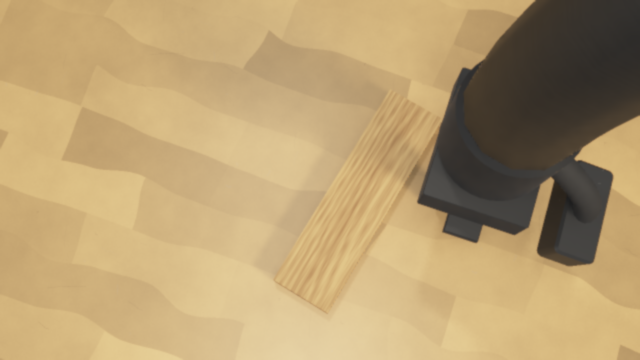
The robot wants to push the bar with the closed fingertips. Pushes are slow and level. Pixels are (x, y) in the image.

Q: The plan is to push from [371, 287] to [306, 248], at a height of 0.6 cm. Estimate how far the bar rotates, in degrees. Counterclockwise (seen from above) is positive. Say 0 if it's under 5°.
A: -25
